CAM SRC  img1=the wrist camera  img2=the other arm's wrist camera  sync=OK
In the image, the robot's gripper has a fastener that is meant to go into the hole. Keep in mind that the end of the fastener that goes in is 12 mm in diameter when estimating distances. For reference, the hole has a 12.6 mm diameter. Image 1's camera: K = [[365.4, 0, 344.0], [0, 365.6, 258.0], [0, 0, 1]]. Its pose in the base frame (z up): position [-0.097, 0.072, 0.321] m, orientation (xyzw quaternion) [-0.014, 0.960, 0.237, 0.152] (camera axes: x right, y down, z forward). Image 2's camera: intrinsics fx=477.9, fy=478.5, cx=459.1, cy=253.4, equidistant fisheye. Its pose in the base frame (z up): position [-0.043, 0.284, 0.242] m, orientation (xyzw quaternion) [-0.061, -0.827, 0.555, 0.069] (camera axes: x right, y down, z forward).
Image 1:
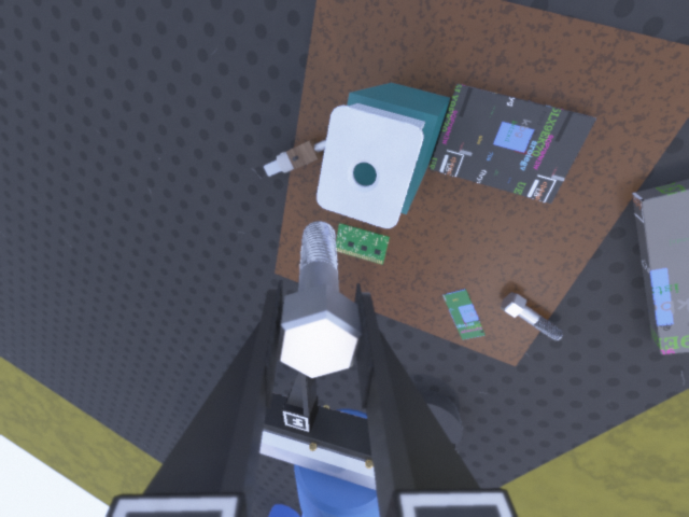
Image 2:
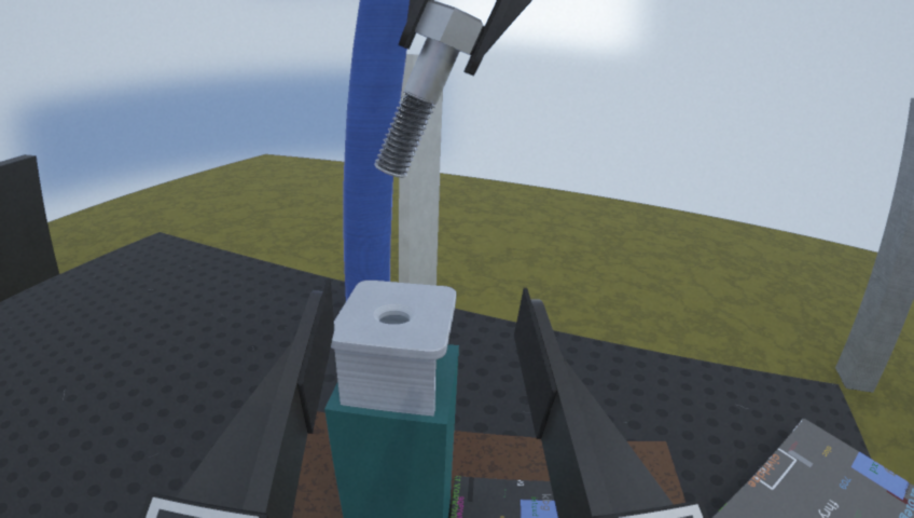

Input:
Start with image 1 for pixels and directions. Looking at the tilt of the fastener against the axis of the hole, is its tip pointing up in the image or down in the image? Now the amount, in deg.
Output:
3.1 degrees up
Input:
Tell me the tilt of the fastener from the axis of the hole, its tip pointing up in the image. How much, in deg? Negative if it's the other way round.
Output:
3.1
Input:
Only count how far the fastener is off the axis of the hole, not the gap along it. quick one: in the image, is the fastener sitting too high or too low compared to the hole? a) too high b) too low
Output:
b
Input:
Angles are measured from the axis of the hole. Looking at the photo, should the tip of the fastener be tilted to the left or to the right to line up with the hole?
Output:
To the right.
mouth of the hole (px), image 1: [363, 175]
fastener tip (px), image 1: [318, 235]
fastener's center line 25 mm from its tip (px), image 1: [318, 273]
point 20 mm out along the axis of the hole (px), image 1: [351, 187]
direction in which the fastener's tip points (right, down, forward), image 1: [-0.06, -0.52, 0.85]
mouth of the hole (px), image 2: [394, 313]
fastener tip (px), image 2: [390, 170]
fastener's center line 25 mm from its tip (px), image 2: [418, 102]
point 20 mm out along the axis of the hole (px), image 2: [393, 267]
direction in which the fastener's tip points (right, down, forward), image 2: [-0.40, 0.85, 0.35]
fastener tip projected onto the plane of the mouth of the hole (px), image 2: [391, 322]
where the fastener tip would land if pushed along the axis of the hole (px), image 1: [360, 188]
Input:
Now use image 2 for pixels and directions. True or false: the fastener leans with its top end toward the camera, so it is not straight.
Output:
True
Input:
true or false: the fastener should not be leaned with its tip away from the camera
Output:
true
